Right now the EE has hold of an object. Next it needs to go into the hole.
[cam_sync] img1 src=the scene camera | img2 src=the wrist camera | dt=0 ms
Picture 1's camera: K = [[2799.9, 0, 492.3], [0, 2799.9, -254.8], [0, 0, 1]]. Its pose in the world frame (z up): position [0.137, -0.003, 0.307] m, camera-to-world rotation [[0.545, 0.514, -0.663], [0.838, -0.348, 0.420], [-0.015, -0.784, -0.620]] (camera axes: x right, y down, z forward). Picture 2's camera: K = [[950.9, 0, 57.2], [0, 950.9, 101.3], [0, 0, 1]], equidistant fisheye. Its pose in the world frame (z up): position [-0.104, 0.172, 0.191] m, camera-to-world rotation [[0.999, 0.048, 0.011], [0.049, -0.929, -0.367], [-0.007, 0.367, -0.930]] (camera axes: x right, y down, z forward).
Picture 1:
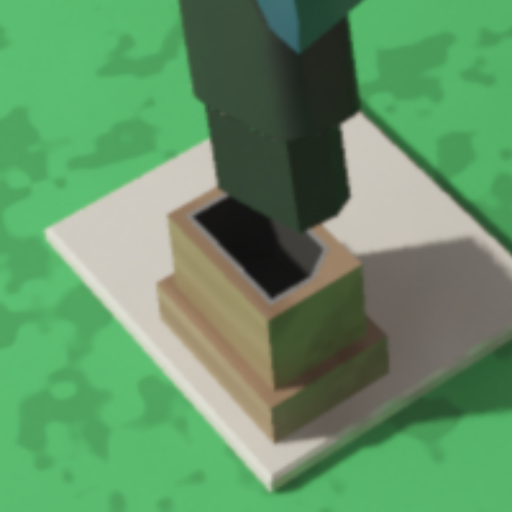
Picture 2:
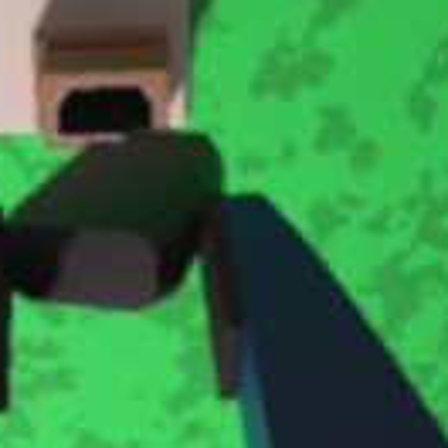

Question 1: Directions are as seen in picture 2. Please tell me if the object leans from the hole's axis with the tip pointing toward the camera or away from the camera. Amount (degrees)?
Away, 11°

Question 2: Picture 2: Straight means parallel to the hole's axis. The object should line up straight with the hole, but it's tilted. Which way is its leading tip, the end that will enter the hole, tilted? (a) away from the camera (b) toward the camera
a

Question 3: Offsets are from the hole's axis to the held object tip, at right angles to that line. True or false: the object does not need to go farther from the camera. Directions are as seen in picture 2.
True

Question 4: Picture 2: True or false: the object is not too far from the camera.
False

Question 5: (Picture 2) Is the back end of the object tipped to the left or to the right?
left

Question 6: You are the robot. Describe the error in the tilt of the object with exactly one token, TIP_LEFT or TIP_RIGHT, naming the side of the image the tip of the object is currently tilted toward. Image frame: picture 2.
TIP_RIGHT

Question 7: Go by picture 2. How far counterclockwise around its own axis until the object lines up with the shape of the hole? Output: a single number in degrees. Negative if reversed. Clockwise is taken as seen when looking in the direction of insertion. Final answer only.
-2

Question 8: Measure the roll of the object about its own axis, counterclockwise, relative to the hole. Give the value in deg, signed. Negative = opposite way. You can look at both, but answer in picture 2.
2
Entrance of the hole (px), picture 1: (263, 238)
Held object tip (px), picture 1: (290, 197)
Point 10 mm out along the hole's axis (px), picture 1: (258, 187)
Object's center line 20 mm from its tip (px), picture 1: (269, 53)
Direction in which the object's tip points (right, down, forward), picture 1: [0.11, 0.94, 0.31]
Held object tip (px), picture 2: (170, 156)
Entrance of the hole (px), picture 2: (105, 110)
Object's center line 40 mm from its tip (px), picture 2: (101, 240)
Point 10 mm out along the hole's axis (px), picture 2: (107, 131)
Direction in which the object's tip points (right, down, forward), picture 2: [0.34, -0.23, 0.91]
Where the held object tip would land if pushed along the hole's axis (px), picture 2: (160, 117)
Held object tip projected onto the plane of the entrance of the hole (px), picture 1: (298, 292)

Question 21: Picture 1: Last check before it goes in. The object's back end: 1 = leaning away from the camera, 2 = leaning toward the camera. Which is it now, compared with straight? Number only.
1

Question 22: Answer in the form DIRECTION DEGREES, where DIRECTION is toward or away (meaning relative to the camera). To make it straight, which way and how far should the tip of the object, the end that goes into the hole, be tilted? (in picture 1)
away 21
